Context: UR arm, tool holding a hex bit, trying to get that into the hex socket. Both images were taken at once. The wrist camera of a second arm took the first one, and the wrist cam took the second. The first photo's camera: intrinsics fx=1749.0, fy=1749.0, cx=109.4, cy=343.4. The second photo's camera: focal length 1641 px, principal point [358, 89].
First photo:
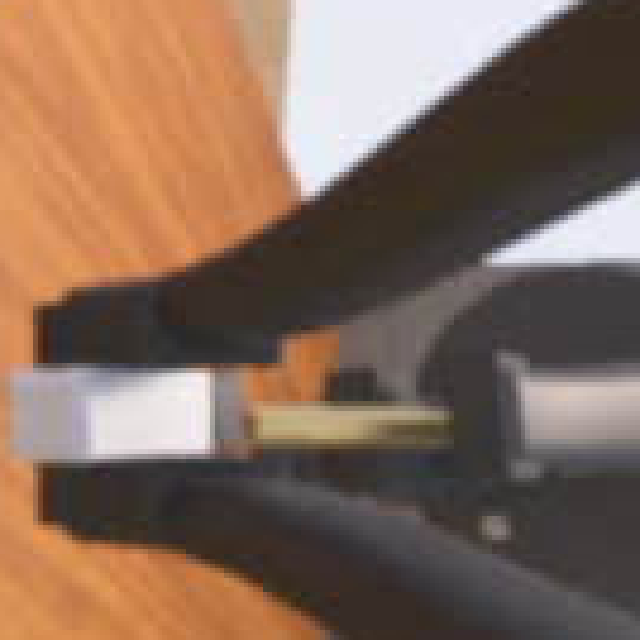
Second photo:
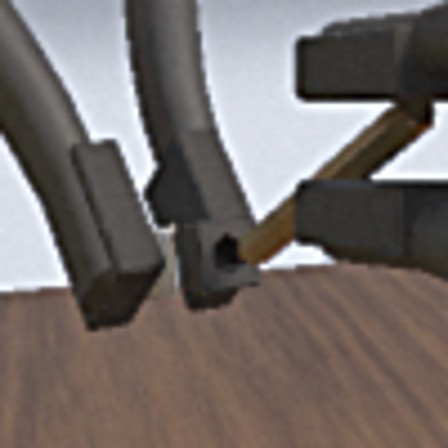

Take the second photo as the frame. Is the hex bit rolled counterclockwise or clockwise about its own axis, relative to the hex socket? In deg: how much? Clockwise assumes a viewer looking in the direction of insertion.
Can't tell exactly from this view: somewhere between 41° clockwise and 12° clockwise. I'd look again from closer, or from another side.
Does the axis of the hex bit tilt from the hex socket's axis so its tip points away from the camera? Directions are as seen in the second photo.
Yes
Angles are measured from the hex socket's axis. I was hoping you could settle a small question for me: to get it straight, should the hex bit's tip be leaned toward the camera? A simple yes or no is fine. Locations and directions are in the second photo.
Yes
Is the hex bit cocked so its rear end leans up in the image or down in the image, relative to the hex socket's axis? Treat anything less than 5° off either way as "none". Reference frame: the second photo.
Up
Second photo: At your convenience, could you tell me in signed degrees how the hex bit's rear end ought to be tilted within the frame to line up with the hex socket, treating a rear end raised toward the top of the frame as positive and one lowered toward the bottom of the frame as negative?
-16°
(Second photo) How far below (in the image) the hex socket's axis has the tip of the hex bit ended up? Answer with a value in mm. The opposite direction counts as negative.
0
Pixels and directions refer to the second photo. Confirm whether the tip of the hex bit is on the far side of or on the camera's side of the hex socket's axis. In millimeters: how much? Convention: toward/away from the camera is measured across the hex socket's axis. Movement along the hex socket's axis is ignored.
Camera's side, 2 mm
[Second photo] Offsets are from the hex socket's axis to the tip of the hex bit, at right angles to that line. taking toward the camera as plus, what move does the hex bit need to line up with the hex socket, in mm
-2 mm
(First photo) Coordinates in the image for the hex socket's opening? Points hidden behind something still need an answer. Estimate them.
[206, 412]
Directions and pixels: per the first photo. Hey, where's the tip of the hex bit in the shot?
[244, 425]
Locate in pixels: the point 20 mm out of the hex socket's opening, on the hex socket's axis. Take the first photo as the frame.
[285, 410]
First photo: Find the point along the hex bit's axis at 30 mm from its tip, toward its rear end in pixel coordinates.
[412, 427]
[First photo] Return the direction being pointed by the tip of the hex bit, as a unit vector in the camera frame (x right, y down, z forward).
[-0.73, -0.04, -0.68]
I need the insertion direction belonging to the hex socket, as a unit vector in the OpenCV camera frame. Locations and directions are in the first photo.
[-0.50, -0.03, -0.86]
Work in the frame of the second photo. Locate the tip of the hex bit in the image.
[254, 250]
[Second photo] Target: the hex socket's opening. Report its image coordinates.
[229, 254]
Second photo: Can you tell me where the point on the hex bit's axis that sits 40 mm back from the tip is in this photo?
[416, 111]
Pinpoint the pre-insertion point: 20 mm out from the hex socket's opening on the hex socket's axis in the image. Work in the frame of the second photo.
[313, 242]
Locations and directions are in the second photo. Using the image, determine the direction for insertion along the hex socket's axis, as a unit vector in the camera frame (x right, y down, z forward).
[-0.54, 0.15, 0.83]
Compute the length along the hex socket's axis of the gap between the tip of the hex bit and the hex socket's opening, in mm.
9 mm
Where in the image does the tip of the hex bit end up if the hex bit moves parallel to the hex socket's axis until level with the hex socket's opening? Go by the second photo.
[218, 255]
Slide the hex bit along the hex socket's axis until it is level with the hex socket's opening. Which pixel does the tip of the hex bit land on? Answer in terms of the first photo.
[206, 426]
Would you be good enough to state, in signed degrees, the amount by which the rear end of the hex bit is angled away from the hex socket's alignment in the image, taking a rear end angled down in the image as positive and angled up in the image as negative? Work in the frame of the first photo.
+2°
